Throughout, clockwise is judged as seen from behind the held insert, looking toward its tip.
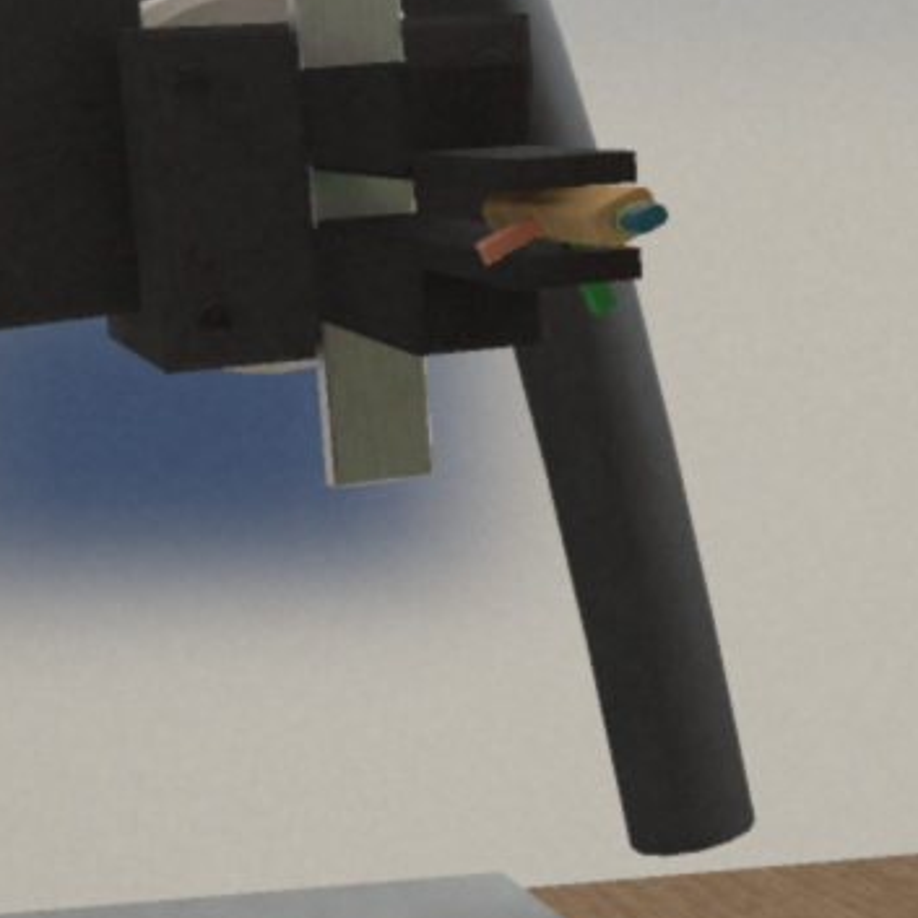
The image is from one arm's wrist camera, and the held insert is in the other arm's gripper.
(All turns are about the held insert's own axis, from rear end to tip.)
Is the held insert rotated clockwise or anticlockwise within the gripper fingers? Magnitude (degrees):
clockwise, 22°
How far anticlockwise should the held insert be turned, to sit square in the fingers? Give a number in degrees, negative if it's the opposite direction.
22
